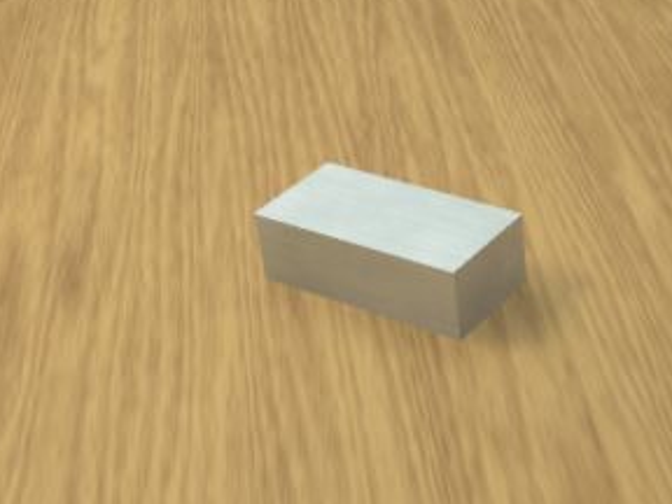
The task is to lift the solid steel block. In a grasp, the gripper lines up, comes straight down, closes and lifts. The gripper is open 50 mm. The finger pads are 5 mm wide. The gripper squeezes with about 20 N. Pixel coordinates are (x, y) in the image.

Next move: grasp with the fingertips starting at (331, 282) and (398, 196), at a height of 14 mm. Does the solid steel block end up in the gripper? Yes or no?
Yes
